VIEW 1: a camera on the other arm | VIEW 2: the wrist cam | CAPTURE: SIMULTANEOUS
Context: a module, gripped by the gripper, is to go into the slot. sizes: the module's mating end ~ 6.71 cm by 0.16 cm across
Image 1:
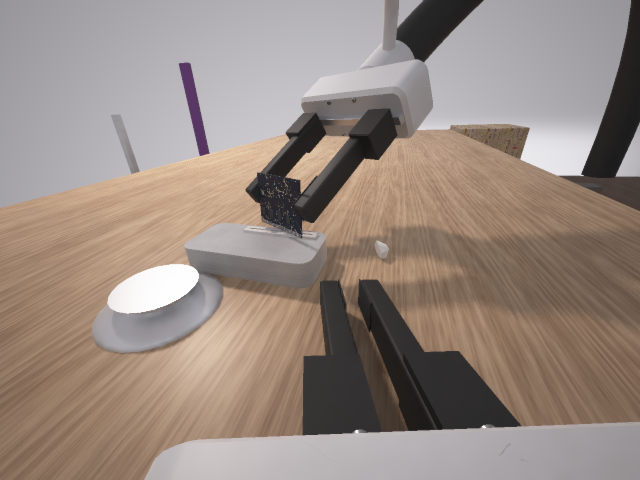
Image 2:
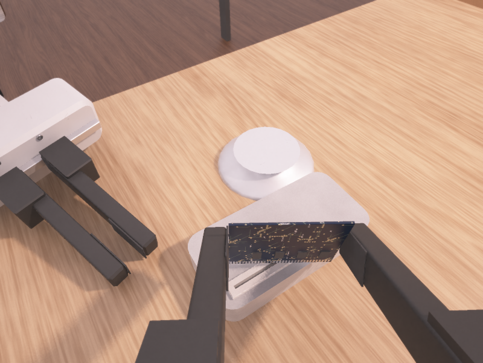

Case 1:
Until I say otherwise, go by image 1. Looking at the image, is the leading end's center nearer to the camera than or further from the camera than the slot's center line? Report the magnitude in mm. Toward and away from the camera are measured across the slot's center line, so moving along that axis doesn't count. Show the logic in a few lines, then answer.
Image 1: leading end at [280, 229], slot at [279, 231]
Image 2: leading end at [280, 261], slot at [278, 260]
Let g be the gap along the axis, d the offset away from image 1's camera, and s the offset to the right in image 1
s ≈ 0.7 mm
In image 1 it looks 1.9 mm out along the axis: 0.91 g + 0.4 d = 1.9
In image 2 it looks 1.4 mm across the axis (right is positive): 0.95 d - 0.31 s = 1.4
Solving: g = 1.3 mm, d = 1.7 mm
So: Further, 1.7 mm

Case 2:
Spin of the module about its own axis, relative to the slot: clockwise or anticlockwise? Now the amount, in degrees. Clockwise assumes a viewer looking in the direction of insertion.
Clockwise, 30°

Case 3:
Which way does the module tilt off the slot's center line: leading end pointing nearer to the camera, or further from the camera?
Nearer

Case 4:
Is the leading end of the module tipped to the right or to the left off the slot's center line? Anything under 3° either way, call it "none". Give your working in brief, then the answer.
Leading end at [280, 229]
50 mm back along its center line: [276, 177]
If it were straight, that would be at [274, 178]
The difference has a component of 1.8 px to the right
At about 1.11 px/mm, that's 1.8 / 1.11 = 1.6 mm
Its top leans asin(1.6 / 50) = 2° that way, so its leading end points to the left
So: none
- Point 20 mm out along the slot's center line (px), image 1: [277, 212]
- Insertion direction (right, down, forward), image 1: [0.04, 0.89, 0.46]
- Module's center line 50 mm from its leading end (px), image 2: [291, 224]
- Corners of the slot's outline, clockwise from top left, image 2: [234, 285], [315, 235], [317, 238], [236, 288]
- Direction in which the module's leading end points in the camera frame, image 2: [-0.03, 0.59, 0.80]
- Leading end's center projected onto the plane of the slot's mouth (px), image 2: [280, 262]
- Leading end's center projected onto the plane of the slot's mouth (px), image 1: [280, 230]

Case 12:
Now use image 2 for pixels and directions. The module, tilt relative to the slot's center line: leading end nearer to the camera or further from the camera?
Further

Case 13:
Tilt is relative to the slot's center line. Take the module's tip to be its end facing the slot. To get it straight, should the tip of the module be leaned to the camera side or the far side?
Lean it 3° to the camera side.
